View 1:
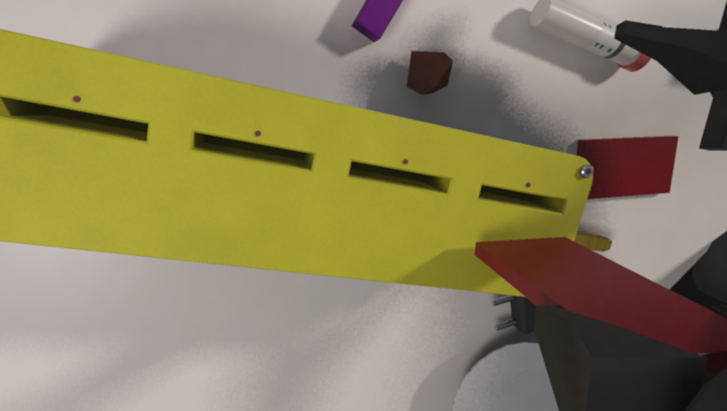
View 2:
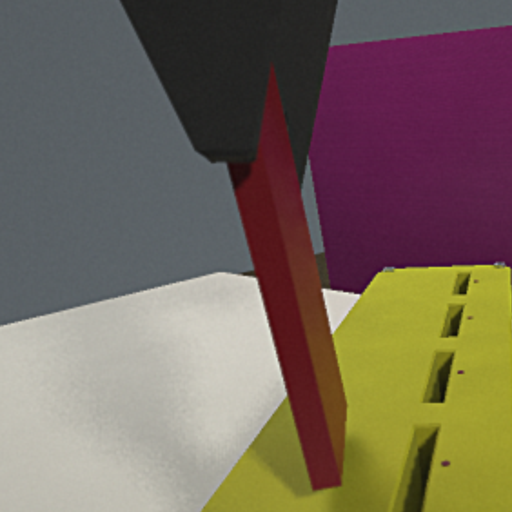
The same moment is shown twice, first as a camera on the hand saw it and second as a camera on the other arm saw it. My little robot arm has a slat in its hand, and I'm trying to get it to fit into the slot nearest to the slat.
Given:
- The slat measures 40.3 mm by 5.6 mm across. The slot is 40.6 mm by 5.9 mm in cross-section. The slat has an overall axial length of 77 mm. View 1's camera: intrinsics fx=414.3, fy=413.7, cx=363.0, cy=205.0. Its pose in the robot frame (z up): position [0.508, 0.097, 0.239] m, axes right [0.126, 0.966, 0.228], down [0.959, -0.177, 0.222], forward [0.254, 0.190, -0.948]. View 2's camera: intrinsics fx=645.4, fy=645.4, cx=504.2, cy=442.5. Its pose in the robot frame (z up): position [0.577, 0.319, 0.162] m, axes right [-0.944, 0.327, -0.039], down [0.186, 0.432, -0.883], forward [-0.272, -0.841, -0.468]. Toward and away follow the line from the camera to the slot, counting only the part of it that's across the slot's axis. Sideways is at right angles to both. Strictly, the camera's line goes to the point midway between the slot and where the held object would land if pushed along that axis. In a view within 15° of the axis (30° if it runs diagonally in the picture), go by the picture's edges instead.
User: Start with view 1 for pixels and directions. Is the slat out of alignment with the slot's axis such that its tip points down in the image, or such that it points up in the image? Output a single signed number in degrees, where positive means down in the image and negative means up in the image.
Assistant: -2.8

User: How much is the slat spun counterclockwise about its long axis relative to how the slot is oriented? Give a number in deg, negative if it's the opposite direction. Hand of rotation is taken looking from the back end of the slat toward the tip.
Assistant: 11.1

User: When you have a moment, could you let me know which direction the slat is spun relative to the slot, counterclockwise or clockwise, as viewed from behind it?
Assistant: Counterclockwise
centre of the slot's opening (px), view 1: [523, 199]
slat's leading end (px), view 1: [520, 245]
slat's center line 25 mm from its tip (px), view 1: [560, 270]
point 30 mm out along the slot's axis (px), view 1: [575, 218]
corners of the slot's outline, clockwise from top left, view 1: [482, 185], [566, 200], [562, 213], [478, 199]
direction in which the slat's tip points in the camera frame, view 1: [-0.21, -0.27, 0.94]
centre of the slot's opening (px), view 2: [416, 465]
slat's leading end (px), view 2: [332, 443]
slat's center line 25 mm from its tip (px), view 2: [306, 333]
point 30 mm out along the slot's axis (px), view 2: [401, 335]
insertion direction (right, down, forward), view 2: [0.04, 0.88, 0.47]
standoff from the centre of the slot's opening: 6.1 mm
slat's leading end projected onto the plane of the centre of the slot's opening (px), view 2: [336, 467]
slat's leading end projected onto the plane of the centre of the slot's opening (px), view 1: [511, 241]

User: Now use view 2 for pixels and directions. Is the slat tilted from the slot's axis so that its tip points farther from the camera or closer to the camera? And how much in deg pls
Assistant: 1.2° closer

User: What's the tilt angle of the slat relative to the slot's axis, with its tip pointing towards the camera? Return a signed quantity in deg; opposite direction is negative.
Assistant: 1.2

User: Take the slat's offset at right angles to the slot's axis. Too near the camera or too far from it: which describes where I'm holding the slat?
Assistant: Too far from it.

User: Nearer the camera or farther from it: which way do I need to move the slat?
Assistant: Nearer the camera.
